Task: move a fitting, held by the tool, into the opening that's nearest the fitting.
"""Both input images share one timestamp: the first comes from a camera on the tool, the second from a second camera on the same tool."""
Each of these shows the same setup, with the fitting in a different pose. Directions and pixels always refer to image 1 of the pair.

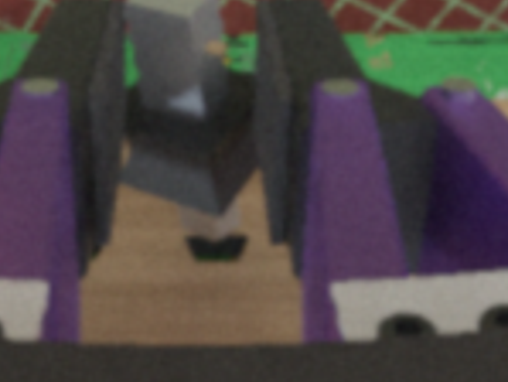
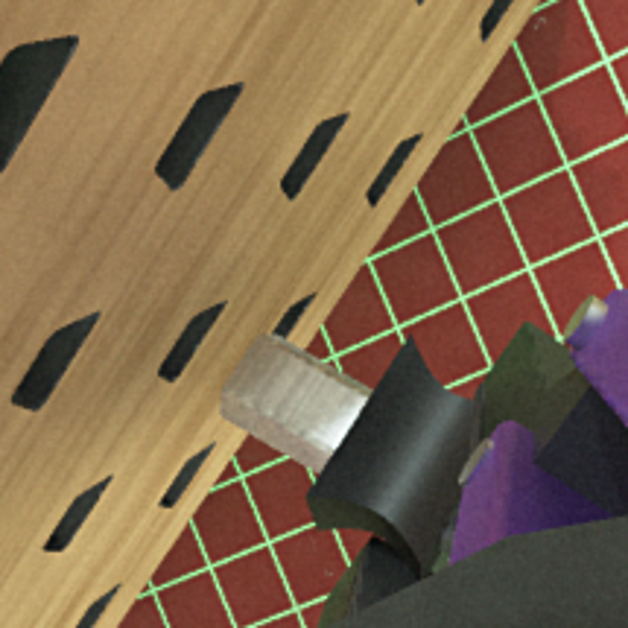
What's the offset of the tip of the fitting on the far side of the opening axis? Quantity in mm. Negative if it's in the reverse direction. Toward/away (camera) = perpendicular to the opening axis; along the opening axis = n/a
+0.1
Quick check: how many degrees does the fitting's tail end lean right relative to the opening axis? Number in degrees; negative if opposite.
-7
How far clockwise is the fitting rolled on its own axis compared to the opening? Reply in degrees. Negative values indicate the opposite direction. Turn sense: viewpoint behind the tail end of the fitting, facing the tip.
+30

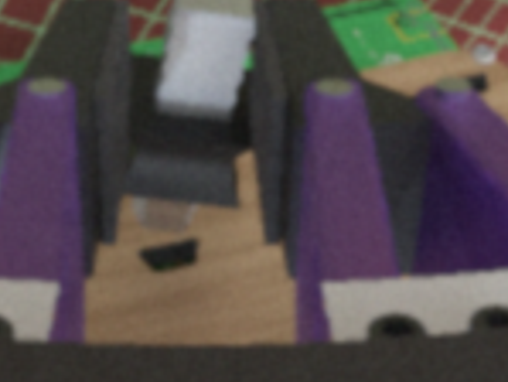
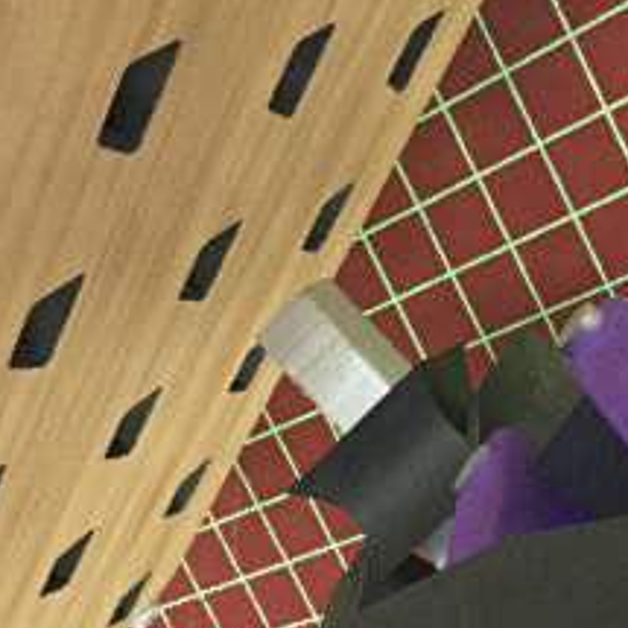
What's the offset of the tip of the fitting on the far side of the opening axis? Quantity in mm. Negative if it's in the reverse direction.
+0.7
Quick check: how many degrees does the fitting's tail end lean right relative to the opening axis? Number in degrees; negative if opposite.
+10
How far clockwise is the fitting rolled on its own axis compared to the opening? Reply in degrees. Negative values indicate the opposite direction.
+16

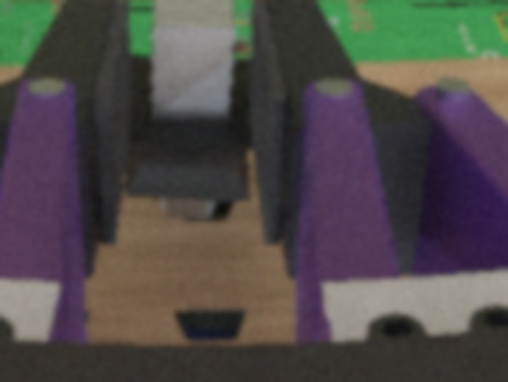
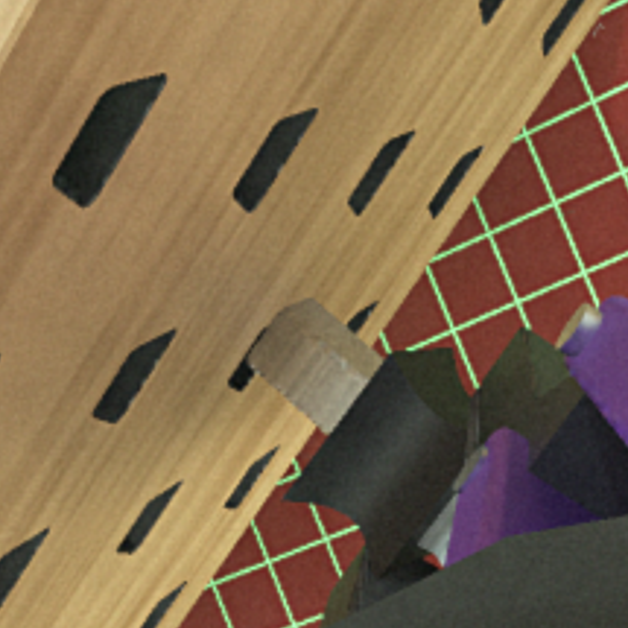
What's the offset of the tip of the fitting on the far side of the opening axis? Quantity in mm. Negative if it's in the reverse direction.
-0.1
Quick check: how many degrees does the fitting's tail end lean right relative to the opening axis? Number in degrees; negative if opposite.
+1
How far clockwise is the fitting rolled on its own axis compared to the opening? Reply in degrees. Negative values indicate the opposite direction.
+3

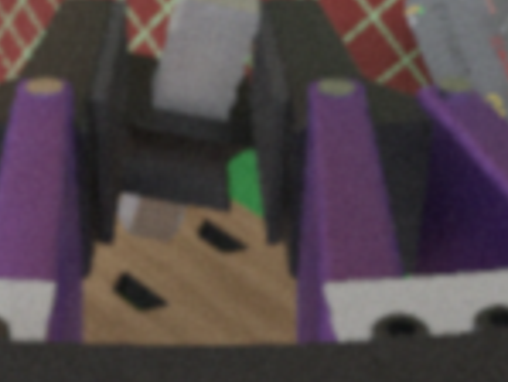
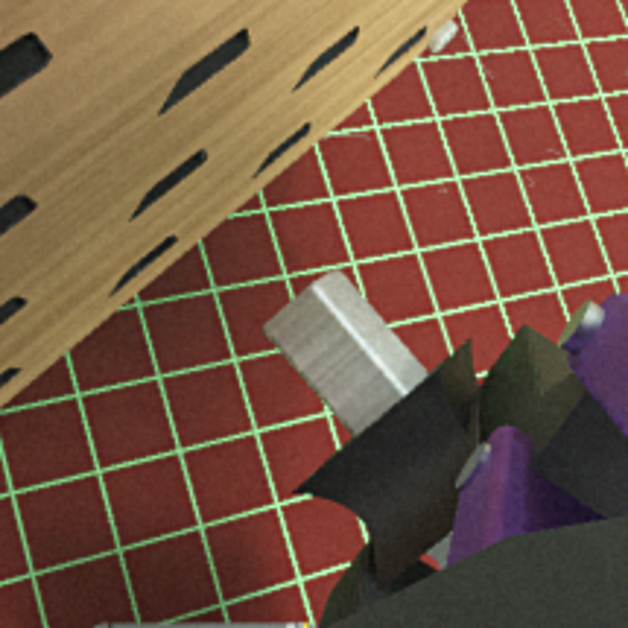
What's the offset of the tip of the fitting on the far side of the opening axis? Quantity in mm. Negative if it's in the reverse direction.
-2.0
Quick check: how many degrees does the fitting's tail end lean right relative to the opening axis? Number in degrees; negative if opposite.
+5
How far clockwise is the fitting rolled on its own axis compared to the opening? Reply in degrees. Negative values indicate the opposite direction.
-41

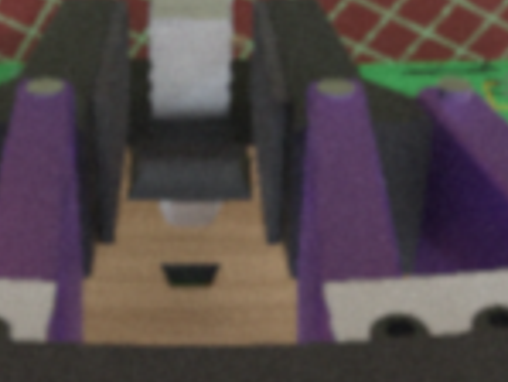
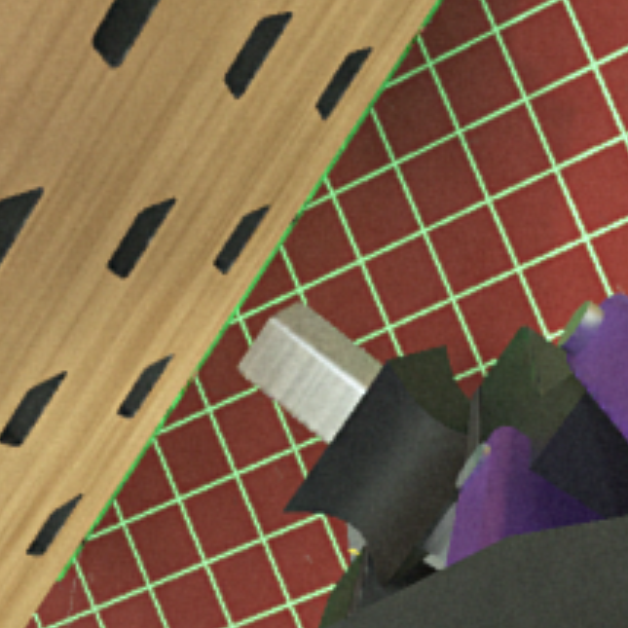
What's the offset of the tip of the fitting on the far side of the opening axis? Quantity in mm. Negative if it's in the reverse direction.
0.0
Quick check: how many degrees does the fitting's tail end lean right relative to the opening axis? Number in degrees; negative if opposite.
0
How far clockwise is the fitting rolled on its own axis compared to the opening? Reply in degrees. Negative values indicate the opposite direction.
0
